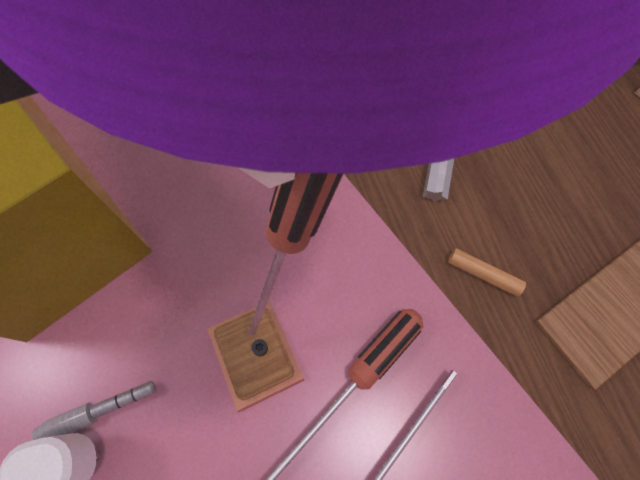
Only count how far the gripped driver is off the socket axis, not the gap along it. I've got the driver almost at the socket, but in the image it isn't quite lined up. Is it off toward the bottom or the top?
top
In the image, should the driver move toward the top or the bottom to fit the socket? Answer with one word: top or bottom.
bottom
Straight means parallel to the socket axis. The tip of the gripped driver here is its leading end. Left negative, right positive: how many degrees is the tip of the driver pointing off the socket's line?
-15°
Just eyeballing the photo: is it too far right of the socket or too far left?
It's too far left.
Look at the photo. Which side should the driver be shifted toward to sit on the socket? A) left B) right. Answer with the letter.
B
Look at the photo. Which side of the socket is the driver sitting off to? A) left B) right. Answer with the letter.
A
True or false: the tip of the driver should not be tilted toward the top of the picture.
False
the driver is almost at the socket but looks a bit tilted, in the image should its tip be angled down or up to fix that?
its tip should be angled up.
